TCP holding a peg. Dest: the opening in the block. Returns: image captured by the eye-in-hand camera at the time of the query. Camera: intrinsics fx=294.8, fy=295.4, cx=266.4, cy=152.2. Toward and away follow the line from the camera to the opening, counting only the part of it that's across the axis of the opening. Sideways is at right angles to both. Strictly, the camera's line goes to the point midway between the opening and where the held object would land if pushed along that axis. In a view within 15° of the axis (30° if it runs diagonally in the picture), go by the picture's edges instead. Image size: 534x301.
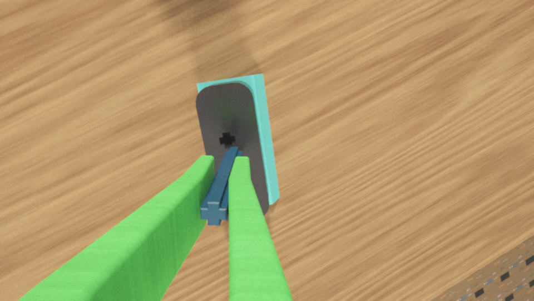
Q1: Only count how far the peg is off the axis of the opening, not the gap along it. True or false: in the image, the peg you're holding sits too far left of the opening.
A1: False
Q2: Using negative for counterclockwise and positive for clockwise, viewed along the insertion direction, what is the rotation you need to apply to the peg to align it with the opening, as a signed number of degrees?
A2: -9°
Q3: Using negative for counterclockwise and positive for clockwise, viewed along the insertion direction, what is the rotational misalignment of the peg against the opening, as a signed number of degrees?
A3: +9°
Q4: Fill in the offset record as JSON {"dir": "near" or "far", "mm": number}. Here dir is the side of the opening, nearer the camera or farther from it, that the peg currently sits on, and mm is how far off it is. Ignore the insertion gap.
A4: {"dir": "far", "mm": 5}
